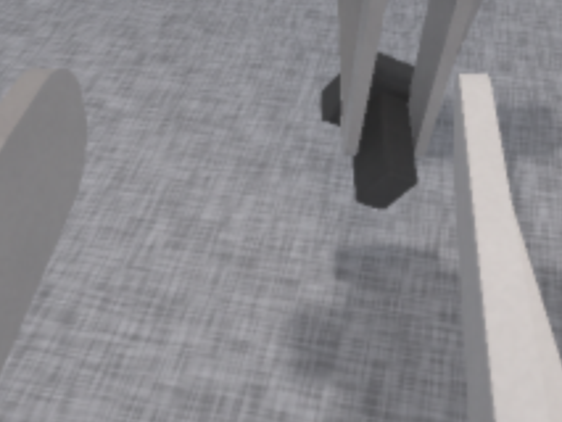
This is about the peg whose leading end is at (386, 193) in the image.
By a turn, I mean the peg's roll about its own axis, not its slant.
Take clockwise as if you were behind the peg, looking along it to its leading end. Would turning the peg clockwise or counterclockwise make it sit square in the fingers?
clockwise

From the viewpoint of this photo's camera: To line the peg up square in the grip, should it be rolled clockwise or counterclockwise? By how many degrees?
counterclockwise, 27°

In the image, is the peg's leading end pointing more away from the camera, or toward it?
toward
